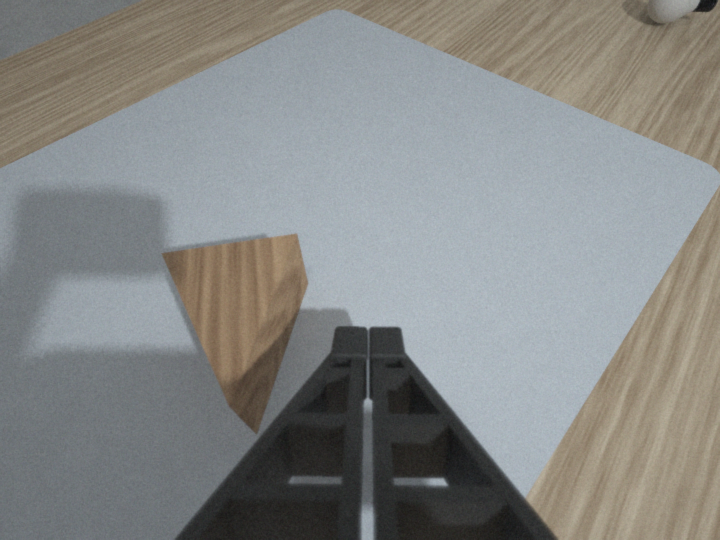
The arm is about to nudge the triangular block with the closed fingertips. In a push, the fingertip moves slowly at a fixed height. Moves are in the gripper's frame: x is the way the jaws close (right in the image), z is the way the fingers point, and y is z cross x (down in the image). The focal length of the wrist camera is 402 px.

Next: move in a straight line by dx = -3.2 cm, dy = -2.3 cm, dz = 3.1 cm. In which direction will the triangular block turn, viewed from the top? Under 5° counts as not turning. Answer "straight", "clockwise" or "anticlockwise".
anticlockwise

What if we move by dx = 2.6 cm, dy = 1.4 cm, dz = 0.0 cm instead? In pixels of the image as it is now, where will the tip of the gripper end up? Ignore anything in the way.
(453, 389)
